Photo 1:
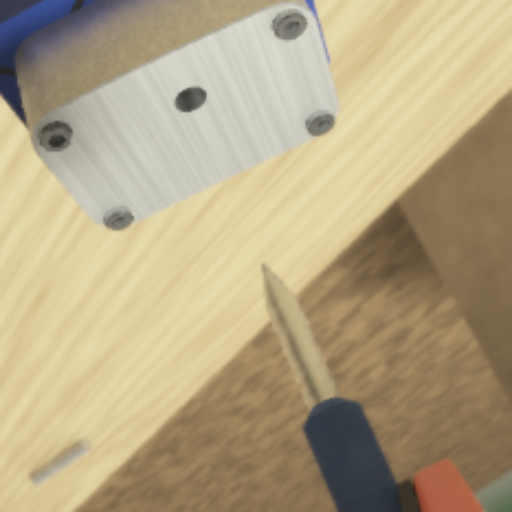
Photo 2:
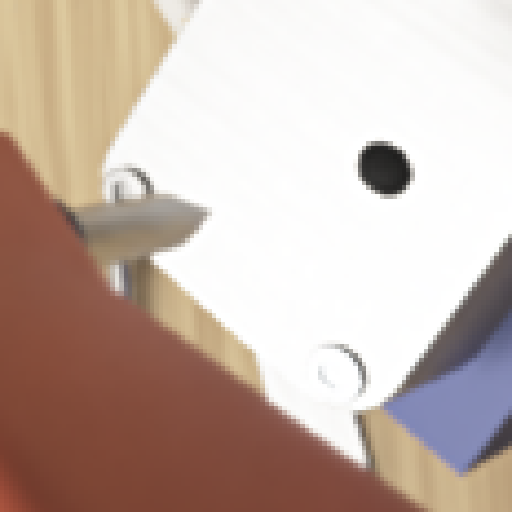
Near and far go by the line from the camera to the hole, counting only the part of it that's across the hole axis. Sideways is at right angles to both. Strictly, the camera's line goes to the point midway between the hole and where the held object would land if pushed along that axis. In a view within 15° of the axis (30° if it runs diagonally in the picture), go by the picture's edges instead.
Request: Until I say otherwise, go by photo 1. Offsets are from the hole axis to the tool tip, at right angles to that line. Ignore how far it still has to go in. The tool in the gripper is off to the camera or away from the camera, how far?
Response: To the camera, 1 mm.

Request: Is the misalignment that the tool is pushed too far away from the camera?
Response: No
